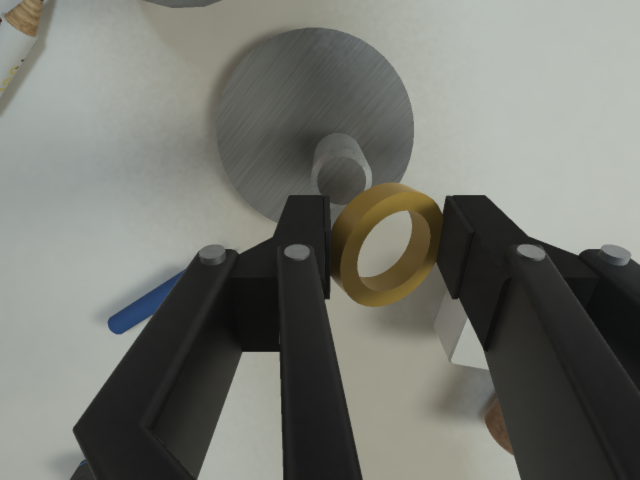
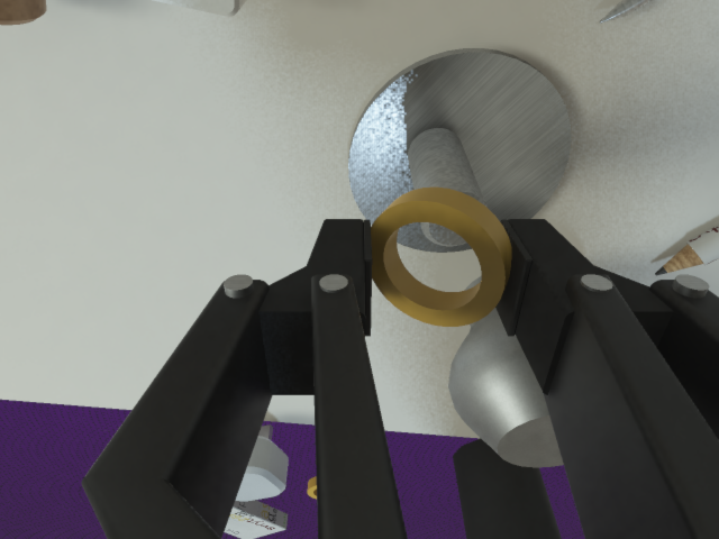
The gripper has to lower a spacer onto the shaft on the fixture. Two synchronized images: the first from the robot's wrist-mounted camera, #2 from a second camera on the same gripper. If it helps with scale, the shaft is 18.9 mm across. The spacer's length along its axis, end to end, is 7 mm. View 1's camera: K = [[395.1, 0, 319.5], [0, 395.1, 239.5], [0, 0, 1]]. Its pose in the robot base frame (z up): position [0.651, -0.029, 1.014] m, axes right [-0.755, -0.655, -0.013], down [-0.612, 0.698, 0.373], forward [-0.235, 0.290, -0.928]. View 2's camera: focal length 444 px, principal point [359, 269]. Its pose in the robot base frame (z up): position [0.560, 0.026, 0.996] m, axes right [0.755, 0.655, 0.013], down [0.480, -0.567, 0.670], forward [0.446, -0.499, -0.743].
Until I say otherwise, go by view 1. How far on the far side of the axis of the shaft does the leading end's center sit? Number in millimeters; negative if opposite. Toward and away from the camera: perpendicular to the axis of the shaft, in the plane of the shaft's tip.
11.8

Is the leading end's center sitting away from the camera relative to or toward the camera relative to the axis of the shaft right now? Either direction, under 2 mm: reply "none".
away

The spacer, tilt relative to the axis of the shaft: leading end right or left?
left

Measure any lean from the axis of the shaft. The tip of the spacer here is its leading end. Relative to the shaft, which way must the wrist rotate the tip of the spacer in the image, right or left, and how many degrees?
Right, 26 degrees

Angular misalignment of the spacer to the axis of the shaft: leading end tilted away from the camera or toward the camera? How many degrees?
14 degrees toward

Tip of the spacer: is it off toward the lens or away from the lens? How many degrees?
Toward the lens, 14°

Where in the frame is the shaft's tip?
[341, 181]

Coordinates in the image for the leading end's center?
[378, 240]

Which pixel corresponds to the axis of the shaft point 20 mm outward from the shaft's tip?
[344, 199]

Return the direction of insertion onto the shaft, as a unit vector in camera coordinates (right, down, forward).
[0.01, -0.37, 0.93]

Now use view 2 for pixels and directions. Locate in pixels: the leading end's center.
[441, 251]

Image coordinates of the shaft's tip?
[455, 224]

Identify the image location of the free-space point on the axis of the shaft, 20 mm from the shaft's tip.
[470, 273]

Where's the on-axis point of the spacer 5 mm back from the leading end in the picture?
[433, 263]

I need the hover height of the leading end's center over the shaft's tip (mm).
23.4

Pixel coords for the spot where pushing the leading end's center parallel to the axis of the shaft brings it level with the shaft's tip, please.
[428, 194]

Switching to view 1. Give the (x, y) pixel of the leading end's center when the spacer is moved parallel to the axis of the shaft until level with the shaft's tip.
[368, 212]
